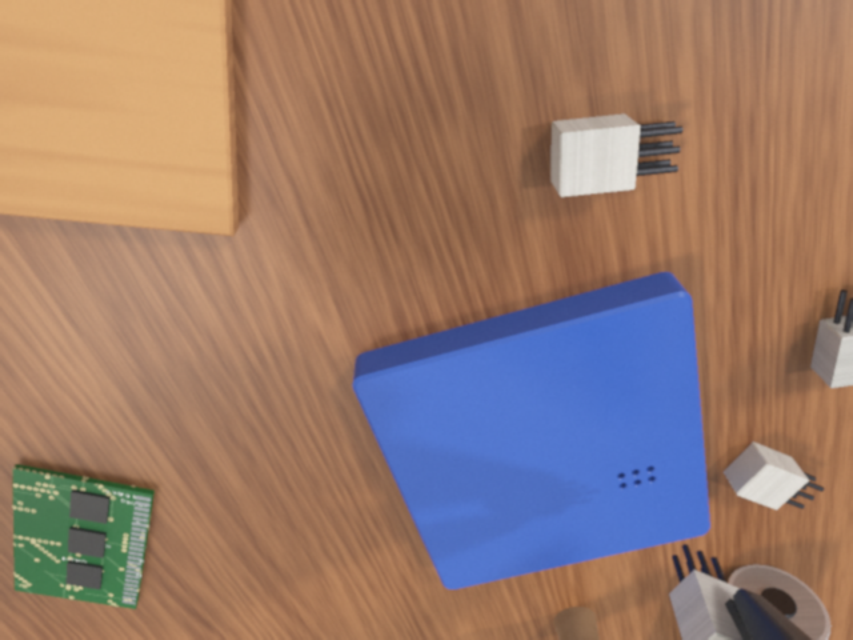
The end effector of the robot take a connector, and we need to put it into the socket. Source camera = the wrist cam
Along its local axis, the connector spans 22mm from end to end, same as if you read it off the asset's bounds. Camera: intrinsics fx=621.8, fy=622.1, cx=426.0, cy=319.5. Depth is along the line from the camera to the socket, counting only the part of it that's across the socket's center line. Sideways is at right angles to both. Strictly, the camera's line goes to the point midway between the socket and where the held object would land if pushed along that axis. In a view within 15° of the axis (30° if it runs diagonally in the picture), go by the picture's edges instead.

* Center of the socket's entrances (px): [636, 478]
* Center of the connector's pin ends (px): [694, 557]
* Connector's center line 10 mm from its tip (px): [709, 599]
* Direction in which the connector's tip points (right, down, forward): [0.09, -0.47, 0.88]
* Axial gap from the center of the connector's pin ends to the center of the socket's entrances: 23.7 mm
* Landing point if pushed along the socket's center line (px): [654, 473]
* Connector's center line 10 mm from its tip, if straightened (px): [715, 601]
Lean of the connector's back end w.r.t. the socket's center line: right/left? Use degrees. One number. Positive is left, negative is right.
5
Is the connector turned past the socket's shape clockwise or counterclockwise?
clockwise
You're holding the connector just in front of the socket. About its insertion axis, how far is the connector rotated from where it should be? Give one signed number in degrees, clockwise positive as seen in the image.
+41°
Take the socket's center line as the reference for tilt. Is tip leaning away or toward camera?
away
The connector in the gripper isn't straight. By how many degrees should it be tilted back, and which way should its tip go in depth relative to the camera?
6°, tip toward the camera
